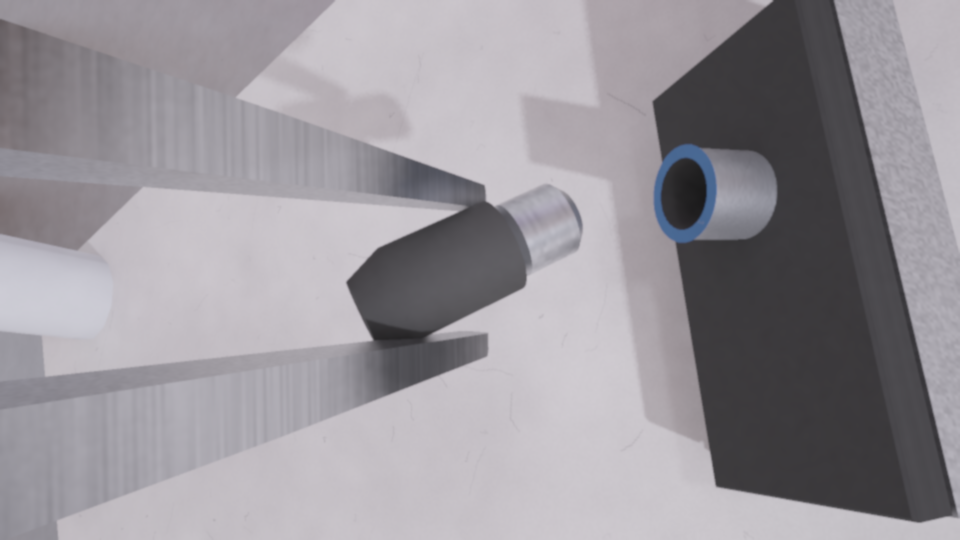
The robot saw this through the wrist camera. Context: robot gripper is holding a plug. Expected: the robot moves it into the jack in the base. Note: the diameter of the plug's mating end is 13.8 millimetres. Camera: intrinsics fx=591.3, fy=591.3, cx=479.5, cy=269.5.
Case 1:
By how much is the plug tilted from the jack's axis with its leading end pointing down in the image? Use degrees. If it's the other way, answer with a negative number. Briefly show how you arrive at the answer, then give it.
Leading end at (567, 214)
30 mm back along its center line: (420, 283)
If it were straight, that would be at (406, 213)
The difference has a component of 70.7 px down in the image
At about 5.92 px/mm, that's 70.7 / 5.92 = 11.9 mm
Its rear end leans asin(11.9 / 30) = 23° that way, so its leading end points up in the image
Answer: -23

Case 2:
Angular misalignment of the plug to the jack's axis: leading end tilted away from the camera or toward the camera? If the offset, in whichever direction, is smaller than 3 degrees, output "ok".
ok

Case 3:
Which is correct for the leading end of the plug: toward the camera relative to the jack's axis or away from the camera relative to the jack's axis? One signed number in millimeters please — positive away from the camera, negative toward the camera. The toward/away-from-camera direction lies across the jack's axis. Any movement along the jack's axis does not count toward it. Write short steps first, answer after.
Leading end at (567, 214), jack at (682, 194)
Gap along the axis ≈ 27.7 mm
Pushed straight in, it lands at (693, 215)
Its miss has a component of 11.9 px toward the camera
Scale that way ≈ 3.26 px/mm
Offset = 11.9 / 3.26 = 3.7 mm
Answer: -3.7
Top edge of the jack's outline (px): (684, 157)
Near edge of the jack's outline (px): (707, 193)
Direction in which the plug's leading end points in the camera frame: [0.87, -0.42, 0.25]
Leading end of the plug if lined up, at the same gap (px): (559, 191)
